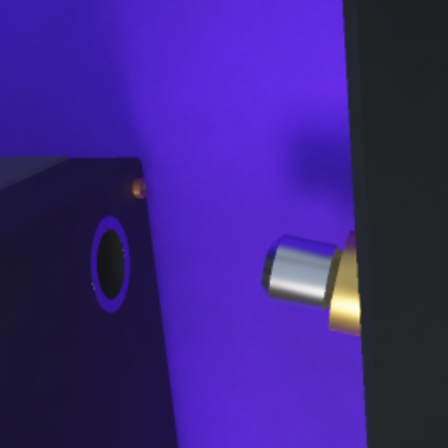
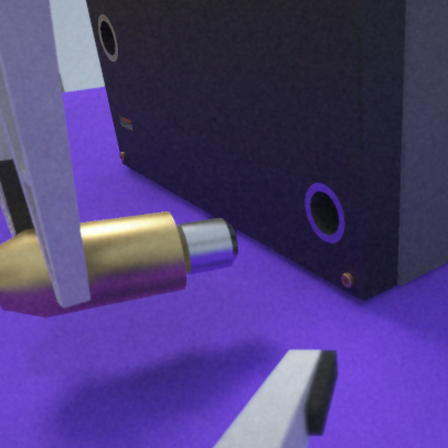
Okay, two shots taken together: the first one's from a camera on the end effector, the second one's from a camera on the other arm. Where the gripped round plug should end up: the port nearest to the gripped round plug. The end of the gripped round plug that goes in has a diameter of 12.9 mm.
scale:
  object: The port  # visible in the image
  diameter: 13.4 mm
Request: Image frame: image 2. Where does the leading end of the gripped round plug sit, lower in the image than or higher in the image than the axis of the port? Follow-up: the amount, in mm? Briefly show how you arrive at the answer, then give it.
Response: Tip at x=232, y=241, port at x=324, y=213
Gap along the axis ≈ 29.4 mm
Pushed straight in, it lands at x=322, y=212
Its miss has a component of 2.0 px up in the image
Scale that way ≈ 3.43 px/mm
Offset = 2.0 / 3.43 = 0.6 mm
Final answer: higher, 0.6 mm

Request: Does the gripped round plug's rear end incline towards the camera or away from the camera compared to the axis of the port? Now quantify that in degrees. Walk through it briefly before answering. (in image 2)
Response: If it were straight, the gripped round plug would be seen about 65° from end-on
It's seen about 76° from end-on
Its rear end leans 76 - 65 = 11° away from the camera, so its tip points towards the camera
Final answer: away, 11 deg

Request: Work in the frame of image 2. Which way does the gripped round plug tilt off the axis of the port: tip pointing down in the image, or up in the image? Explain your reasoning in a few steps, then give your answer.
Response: Tip at x=232, y=241
30 mm back along its center line: x=101, y=263
If it were straight, that would be at x=111, y=280
The difference has a component of 20.0 px up in the image
At about 4.49 px/mm, that's 20.0 / 4.49 = 4.5 mm
Its rear end leans asin(4.5 / 30) = 9° that way, so its tip points down in the image
Final answer: down
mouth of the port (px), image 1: x=111, y=264
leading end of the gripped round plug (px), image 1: x=268, y=265
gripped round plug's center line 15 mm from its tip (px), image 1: x=345, y=281
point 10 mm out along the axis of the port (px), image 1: x=164, y=262
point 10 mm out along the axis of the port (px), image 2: x=296, y=222
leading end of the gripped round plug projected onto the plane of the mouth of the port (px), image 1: x=111, y=269
